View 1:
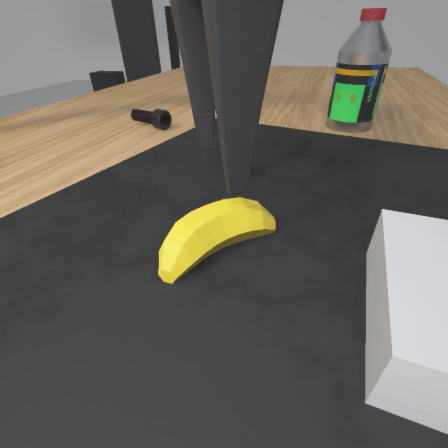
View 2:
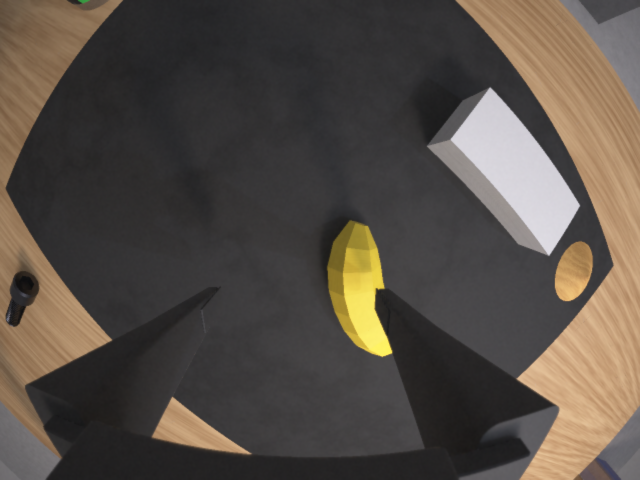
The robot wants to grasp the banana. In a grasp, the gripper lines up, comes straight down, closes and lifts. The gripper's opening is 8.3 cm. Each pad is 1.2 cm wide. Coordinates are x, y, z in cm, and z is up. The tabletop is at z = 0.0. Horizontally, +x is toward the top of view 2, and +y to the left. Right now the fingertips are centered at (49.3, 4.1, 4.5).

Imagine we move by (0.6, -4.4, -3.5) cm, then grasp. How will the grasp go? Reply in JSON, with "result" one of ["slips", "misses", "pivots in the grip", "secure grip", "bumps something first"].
{"result": "secure grip"}
